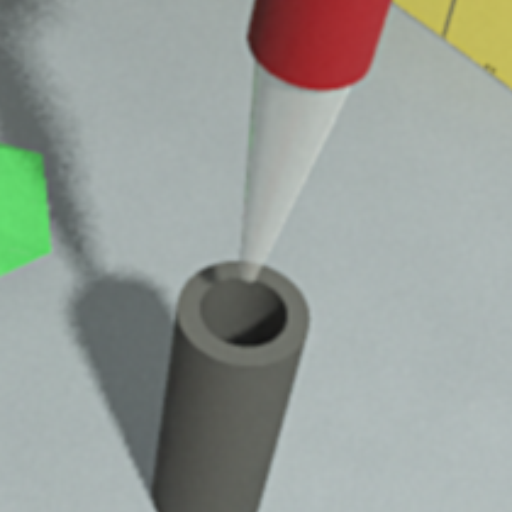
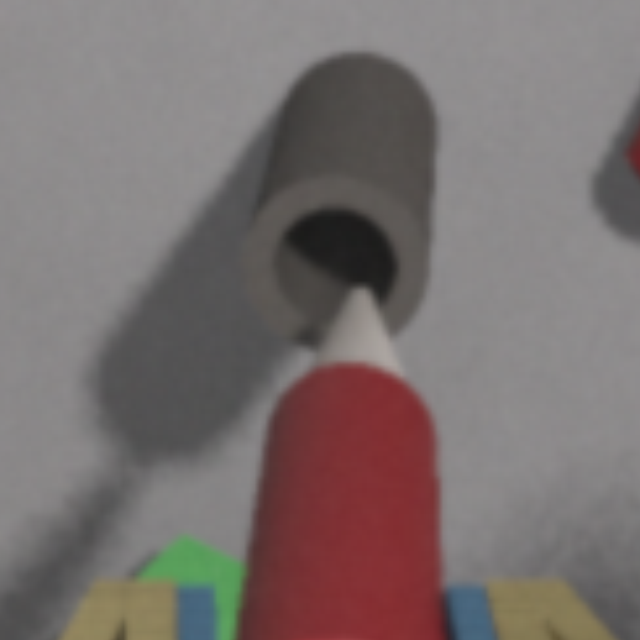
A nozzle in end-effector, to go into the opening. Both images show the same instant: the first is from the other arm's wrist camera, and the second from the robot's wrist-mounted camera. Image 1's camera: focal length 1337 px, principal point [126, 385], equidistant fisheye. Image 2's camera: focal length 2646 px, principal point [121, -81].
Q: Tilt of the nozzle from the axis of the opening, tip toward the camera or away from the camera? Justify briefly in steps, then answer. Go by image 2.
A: Tip at [359, 299]
50 mm back along its center line: [344, 547]
If it were straight, that would be at [320, 597]
The difference has a component of 52.6 px toward the camera
At about 16.27 px/mm, that's 52.6 / 16.27 = 3.2 mm
Its rear end leans asin(3.2 / 50) = 4° that way, so its tip points away from the camera
So: away
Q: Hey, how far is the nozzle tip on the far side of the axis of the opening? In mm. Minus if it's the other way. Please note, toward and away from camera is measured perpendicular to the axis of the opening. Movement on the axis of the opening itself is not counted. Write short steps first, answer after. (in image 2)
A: Image 2: tip at [359, 299], opening at [335, 266]
Image 1: tip at [247, 274], opening at [243, 311]
Let g be the gap along the axis, d the offset away from image 2's camera, and s the offset to the right in image 2
s ≈ 2.2 mm
In image 2 it looks 2.1 mm out along the axis: 0.33 g + 0.94 d - 0.01 s = 2.1
In image 1 it looks 3.8 mm out along the axis: 0.63 g + 0.39 d - 0.67 s = 3.8
Solving: g = 8.9 mm, d = -0.9 mm
So: -0.9
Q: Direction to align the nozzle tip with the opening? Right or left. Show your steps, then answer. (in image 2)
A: Tip at [359, 299], opening at [335, 266]
Gap along the axis ≈ 8.9 mm
Pushed straight in, it lands at [364, 260]
Its miss has a component of 28.1 px right
Scale that way ≈ 12.78 px/mm
Offset = 28.1 / 12.78 = 2.2 mm
So: left
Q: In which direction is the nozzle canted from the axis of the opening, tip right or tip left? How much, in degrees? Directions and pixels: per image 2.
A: 1° left
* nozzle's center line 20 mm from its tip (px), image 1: [283, 144]
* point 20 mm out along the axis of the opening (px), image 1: [269, 185]
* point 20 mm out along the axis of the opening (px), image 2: [320, 358]
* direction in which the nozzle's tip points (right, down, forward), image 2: [0.11, -0.14, 0.98]
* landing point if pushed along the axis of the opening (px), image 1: [236, 327]
